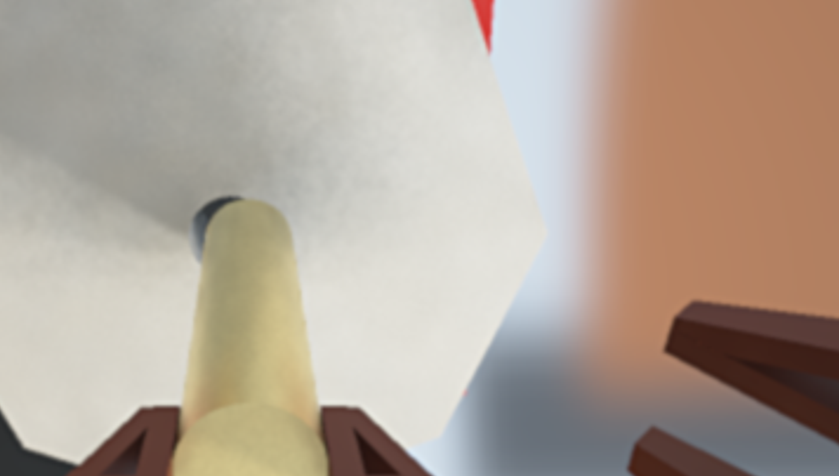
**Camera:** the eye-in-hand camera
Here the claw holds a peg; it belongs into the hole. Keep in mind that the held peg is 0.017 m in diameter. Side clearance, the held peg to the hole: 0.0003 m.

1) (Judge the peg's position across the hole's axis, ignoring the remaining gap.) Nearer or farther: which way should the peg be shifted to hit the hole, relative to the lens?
Farther

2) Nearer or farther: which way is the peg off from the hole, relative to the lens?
Nearer

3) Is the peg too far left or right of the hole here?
right
